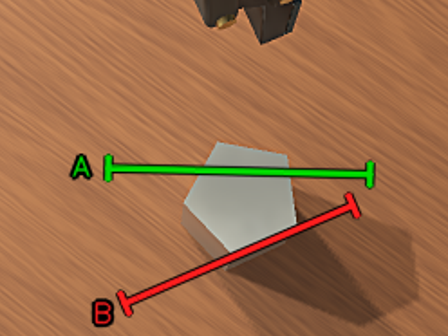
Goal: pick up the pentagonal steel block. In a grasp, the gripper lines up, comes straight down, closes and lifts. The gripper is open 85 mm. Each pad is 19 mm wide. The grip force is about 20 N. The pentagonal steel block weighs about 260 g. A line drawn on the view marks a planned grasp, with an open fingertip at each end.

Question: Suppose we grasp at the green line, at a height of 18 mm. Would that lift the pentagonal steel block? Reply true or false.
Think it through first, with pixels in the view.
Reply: Open fingertips: (108, 168) and (370, 174)
Way in: clear.
The fingers overlap it by 23 mm from their tips.
Width at the pads: 29 mm
Once gripped, the pads press on it about 20° from head-on.
Weight: about 260 g
Center of mass: (239, 206), 11 mm horizontally from the middle of where it's gripped
The pads can hold that.
Answer: true
